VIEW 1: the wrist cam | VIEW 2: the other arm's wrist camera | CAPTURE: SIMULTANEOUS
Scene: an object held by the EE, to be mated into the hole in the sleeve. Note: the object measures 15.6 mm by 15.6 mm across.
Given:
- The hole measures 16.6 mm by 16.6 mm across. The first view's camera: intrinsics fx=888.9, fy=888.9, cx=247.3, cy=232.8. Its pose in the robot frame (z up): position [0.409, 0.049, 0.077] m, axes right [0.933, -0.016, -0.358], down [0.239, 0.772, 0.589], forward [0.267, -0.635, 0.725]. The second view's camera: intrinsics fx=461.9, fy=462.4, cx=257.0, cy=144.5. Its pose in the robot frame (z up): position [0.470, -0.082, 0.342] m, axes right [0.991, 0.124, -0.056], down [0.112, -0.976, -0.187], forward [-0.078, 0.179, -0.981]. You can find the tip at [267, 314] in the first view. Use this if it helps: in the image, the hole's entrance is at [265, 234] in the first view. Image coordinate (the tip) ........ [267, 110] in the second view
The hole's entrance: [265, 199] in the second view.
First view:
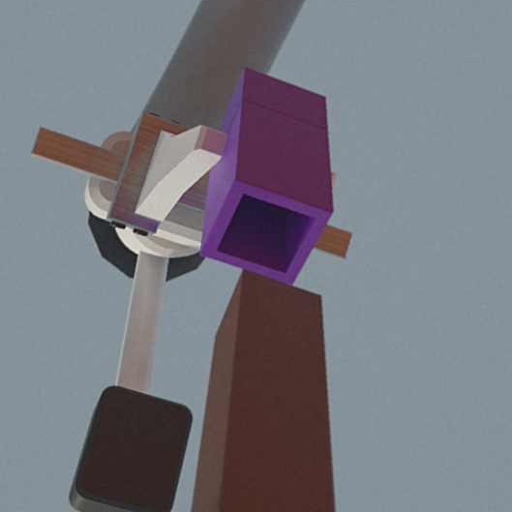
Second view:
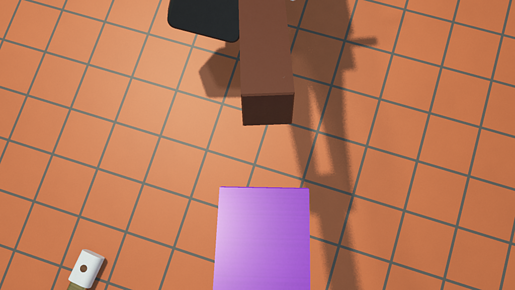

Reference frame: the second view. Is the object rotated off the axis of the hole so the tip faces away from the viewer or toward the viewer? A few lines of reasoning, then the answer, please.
Tip at [267, 110]
30 mm back along its center line: [263, 40]
If it were straight, that would be at [269, 29]
The difference has a component of 9.8 px away from the viewer
At about 1.82 px/mm, that's 9.8 / 1.82 = 5.4 mm
Its tail end leans asin(5.4 / 30) = 10° that way, so its tip points toward the viewer
So: Toward
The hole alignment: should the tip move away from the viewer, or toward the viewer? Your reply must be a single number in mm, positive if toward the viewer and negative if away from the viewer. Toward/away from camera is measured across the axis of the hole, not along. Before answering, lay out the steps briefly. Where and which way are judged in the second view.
The second view: tip at [267, 110], hole at [265, 199]
The first view: tip at [267, 314], hole at [265, 234]
Let g be the gap along the axis, d the offset away from the second view's camera, and s the offset to the right in the second view
s ≈ 0.1 mm
In the second view it looks 26.5 mm out along the axis: 0.96 g - 0.28 d = 26.5
In the first view it looks 15.0 mm out along the axis: 0.61 g - 0.75 d + 0.25 s = 15.0
Solving: g = 28.6 mm, d = 3.3 mm
So: 3.3
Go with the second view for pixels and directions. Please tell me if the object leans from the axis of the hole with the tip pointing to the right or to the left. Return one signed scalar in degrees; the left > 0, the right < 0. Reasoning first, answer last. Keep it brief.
Tip at [267, 110]
30 mm back along its center line: [263, 40]
If it were straight, that would be at [269, 29]
The difference has a component of 6.4 px to the left
At about 3.0 px/mm, that's 6.4 / 3.0 = 2.1 mm
Its tail end leans asin(2.1 / 30) = 4° that way, so its tip points to the right
So: -4
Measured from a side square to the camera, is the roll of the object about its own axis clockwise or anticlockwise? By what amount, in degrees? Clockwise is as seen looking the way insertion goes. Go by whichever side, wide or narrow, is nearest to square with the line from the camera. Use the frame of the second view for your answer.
Anticlockwise, 3°
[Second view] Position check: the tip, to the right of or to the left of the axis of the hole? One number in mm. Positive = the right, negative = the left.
0.1
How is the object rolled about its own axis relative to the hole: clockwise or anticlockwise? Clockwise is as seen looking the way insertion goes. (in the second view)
Anticlockwise
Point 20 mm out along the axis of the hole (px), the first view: [262, 295]
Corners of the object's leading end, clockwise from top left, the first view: [244, 270], [318, 295], [289, 356], [218, 332]
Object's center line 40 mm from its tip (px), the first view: [261, 454]
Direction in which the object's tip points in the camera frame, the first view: [0.04, -0.44, 0.90]
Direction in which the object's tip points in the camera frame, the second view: [0.04, 0.84, -0.55]
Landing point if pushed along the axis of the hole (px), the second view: [265, 202]
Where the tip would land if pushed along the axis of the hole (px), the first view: [270, 224]
